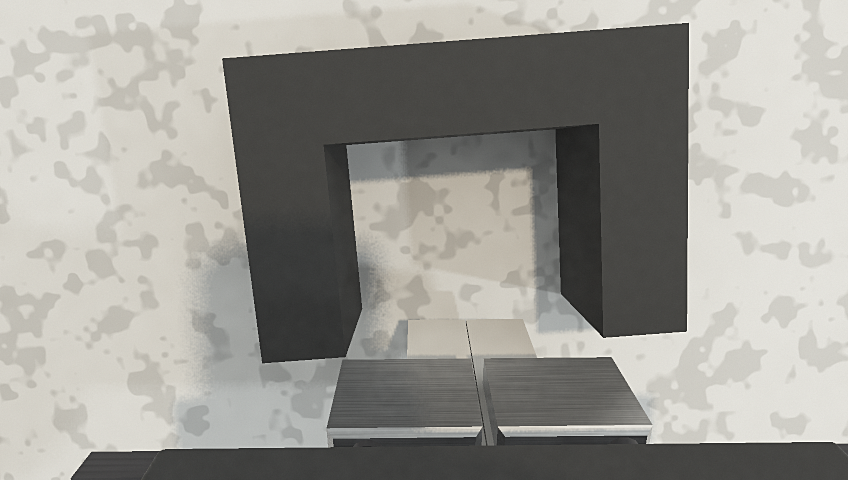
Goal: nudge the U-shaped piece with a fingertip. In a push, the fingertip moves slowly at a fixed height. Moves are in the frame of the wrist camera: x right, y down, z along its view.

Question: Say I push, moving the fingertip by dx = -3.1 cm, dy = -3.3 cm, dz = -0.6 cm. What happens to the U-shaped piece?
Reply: It slides, and turns clockwise by about 25° (seen from above).
